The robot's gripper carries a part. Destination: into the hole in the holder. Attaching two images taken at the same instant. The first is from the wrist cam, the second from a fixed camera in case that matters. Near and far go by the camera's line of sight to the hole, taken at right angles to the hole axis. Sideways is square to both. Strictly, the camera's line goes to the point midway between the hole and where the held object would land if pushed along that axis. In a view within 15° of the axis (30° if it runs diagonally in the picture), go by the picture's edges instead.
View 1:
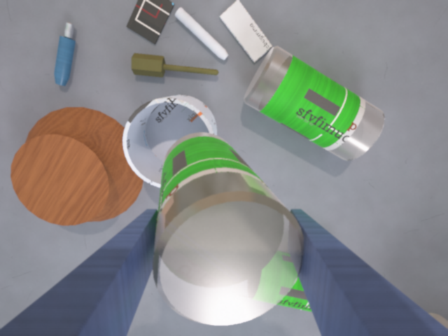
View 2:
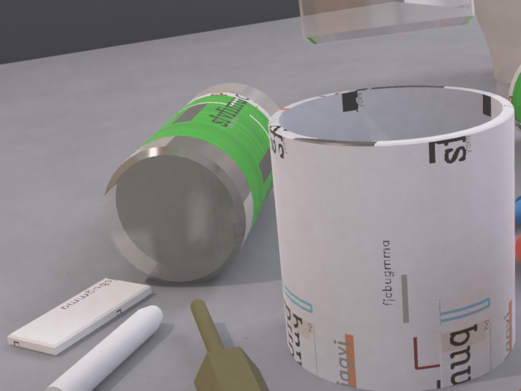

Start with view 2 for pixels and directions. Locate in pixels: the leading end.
(388, 34)
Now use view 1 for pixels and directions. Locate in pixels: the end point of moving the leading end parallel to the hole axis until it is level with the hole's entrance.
(202, 162)
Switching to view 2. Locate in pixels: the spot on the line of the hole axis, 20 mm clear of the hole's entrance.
(384, 28)
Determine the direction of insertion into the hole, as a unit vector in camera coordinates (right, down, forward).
[0.09, 0.95, 0.31]
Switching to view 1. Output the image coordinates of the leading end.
(200, 168)
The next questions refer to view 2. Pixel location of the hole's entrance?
(388, 111)
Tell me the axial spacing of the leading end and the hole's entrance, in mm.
14.8
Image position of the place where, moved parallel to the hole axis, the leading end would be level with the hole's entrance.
(391, 90)
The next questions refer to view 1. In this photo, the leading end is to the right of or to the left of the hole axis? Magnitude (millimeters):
23.5 mm right
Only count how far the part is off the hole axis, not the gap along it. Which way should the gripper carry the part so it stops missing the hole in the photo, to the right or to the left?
It should carry it to the left.
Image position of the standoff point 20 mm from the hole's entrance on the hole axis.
(162, 153)
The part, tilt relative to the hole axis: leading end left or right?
left
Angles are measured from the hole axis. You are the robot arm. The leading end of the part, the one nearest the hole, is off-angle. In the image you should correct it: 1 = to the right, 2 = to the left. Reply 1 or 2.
1
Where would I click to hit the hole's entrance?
(169, 145)
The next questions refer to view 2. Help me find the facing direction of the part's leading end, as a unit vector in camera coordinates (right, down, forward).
[0.12, 0.98, 0.15]
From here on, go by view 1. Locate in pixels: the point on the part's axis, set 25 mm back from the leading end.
(205, 183)
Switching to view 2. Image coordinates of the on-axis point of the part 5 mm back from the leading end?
(386, 15)
